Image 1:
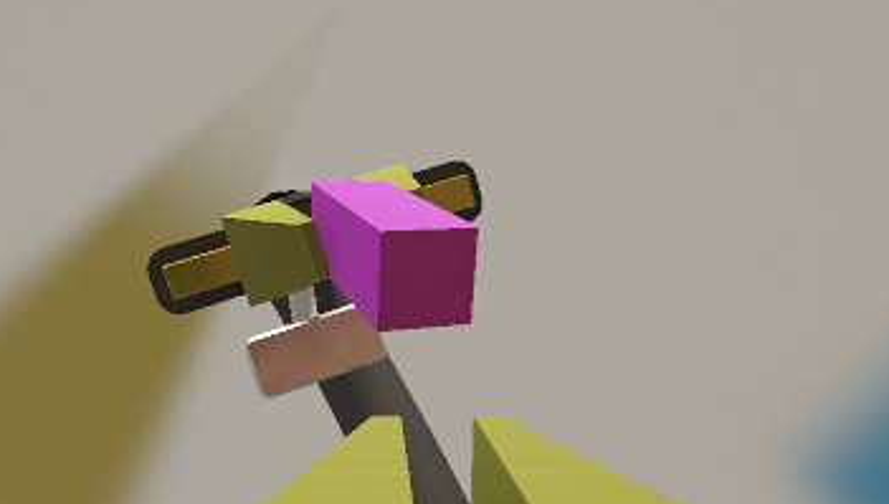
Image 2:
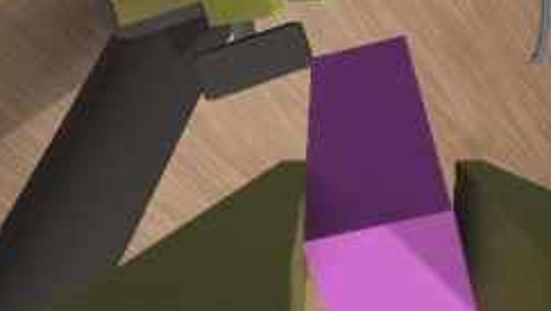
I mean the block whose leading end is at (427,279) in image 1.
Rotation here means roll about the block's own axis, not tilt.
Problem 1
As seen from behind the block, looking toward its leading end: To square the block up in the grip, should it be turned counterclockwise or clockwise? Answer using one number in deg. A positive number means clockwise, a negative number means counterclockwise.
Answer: 15
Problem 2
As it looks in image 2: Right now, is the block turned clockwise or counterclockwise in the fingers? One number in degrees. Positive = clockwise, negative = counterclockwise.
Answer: -15
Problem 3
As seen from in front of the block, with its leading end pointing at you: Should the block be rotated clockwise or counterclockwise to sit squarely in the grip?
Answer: counterclockwise
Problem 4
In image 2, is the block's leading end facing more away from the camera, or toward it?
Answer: away
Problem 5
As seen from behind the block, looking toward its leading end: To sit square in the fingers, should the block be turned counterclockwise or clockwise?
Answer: clockwise
